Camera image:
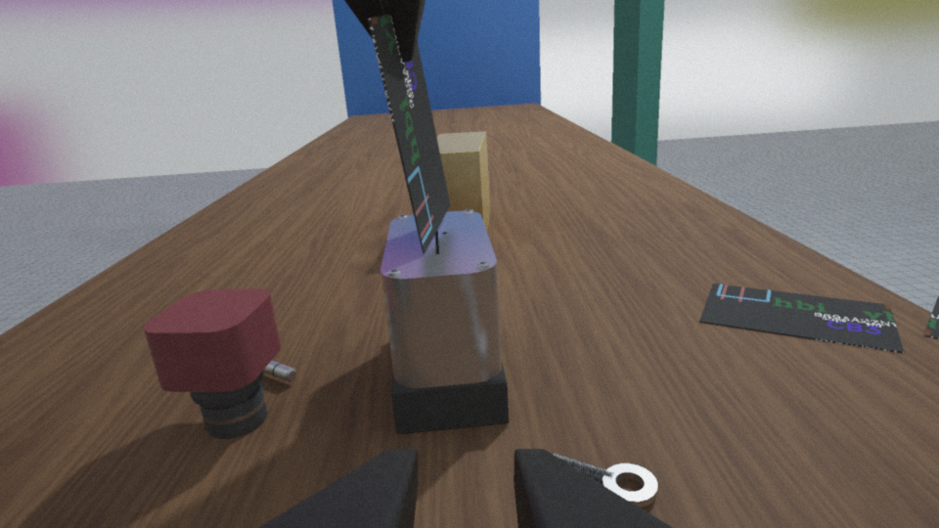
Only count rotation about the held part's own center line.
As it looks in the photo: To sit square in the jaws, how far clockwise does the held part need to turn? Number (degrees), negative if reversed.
-4
